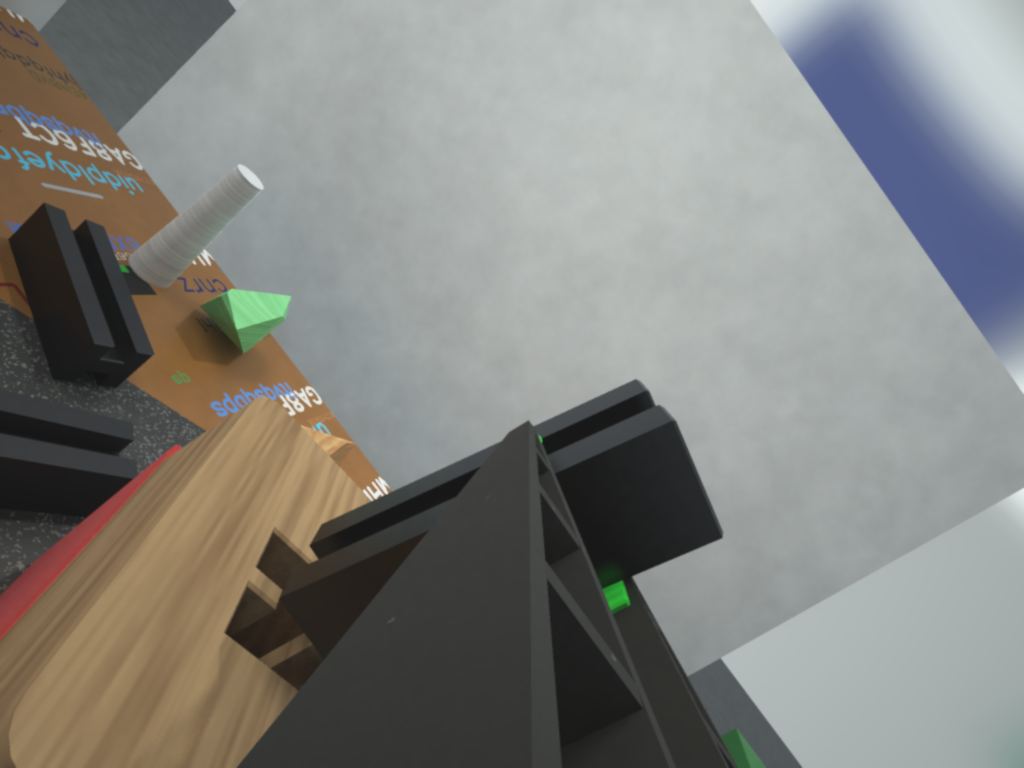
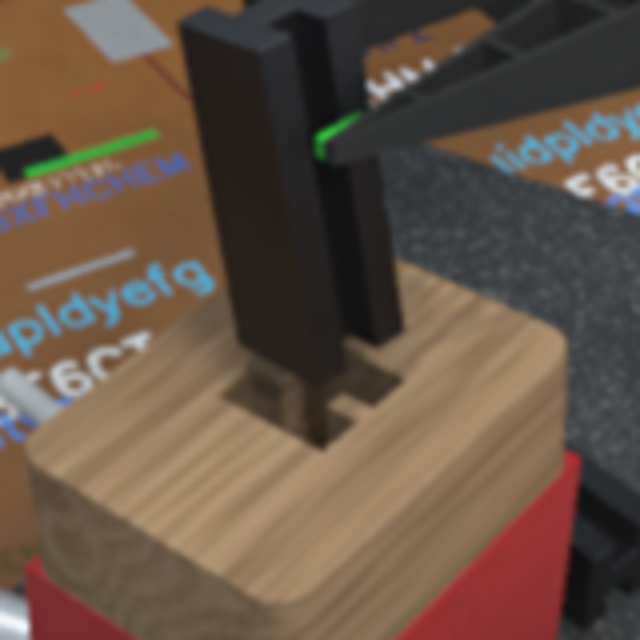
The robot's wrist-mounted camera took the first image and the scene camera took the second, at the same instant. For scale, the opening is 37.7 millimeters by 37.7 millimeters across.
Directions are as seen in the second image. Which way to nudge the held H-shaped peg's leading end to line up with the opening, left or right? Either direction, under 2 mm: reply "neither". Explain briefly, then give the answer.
Leading end at (321, 340), opening at (310, 384)
Gap along the axis ≈ 13.3 mm
Pushed straight in, it lands at (323, 378)
Its miss has a component of 12.8 px right
Scale that way ≈ 3.59 px/mm
Offset = 12.8 / 3.59 = 3.6 mm
Final answer: left

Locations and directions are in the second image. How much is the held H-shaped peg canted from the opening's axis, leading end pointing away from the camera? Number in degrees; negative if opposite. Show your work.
Leading end at (321, 340)
50 mm back along its center line: (294, 185)
If it were straight, that would be at (314, 190)
The difference has a component of 7.5 px away from the camera
At about 2.11 px/mm, that's 7.5 / 2.11 = 3.6 mm
Its tail end leans asin(3.6 / 50) = 4° that way, so its leading end points toward the camera
Final answer: -4

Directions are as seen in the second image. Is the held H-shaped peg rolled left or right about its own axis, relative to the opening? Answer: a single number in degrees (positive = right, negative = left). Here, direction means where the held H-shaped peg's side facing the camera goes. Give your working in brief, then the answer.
Across its leading end, its midline runs from (279, 367) to (362, 314)
Matched to the opening, that would run from (285, 370) to (355, 312)
So it's rolled about 8° left
Final answer: -8

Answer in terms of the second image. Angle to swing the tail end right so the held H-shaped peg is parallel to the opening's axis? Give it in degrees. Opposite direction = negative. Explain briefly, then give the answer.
Leading end at (321, 340)
50 mm back along its center line: (294, 185)
If it were straight, that would be at (314, 190)
The difference has a component of 19.3 px left
At about 3.76 px/mm, that's 19.3 / 3.76 = 5.1 mm
Its tail end leans asin(5.1 / 50) = 6° that way, so its leading end points right
Final answer: 6

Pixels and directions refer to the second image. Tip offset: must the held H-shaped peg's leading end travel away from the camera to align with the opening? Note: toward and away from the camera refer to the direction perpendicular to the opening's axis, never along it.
no

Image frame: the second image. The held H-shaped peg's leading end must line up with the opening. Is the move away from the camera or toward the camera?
toward
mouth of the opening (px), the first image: (301, 615)
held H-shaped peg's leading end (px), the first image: (332, 604)
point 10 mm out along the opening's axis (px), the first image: (328, 599)
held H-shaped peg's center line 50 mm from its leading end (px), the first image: (495, 532)
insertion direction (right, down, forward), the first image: [-0.84, 0.52, 0.16]
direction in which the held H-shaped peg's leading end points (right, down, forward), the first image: [-0.90, 0.43, 0.10]
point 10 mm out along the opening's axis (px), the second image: (309, 356)
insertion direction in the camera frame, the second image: [0.09, 0.89, 0.45]
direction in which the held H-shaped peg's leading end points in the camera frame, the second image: [0.19, 0.91, 0.38]
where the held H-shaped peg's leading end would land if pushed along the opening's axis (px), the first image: (295, 626)

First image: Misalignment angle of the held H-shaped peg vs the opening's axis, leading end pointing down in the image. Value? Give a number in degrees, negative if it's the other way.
-6

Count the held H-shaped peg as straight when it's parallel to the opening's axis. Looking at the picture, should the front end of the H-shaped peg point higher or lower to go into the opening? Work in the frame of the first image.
lower

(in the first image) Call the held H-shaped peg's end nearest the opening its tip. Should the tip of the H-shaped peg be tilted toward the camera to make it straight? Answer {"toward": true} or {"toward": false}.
{"toward": false}

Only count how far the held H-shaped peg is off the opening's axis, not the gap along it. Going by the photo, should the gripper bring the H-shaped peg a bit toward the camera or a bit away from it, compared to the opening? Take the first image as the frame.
A bit away from the camera, 4.2 mm.

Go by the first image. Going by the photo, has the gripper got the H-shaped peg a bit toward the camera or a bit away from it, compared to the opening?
A bit toward the camera, 4.2 mm.
